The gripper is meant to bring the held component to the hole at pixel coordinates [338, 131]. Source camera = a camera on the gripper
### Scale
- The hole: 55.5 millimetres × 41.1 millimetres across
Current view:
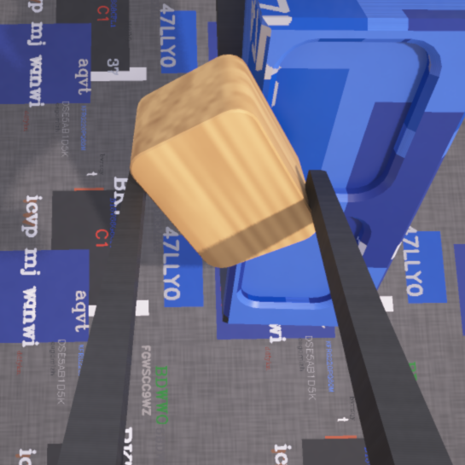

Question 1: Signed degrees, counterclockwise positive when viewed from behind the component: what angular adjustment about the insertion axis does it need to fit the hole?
-31
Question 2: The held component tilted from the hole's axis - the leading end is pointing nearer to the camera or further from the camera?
further
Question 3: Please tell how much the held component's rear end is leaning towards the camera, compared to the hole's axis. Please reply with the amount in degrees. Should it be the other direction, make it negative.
2
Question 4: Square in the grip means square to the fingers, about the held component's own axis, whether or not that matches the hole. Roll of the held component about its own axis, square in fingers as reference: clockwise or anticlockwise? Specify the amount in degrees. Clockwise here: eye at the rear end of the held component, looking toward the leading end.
anticlockwise, 31 deg
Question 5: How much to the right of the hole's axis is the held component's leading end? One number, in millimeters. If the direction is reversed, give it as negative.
-34
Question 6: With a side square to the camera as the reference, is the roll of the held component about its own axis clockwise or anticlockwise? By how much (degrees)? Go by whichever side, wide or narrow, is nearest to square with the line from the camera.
anticlockwise, 22 deg
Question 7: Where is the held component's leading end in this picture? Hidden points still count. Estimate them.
[221, 138]
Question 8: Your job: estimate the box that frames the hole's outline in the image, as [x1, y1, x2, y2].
[257, 44, 444, 198]
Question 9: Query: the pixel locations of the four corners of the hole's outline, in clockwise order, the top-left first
[283, 44], [444, 46], [381, 198], [257, 196]
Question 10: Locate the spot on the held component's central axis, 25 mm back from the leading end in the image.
[227, 194]
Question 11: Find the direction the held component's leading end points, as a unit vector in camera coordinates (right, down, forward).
[0.02, -0.65, 0.76]
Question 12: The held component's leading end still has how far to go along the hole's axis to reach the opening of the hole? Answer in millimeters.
1 mm
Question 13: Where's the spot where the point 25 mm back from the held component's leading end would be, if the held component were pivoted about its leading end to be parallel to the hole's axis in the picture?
[226, 197]
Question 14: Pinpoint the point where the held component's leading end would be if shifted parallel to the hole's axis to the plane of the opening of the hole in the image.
[221, 135]
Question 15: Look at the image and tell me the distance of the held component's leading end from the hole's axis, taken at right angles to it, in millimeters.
35 mm
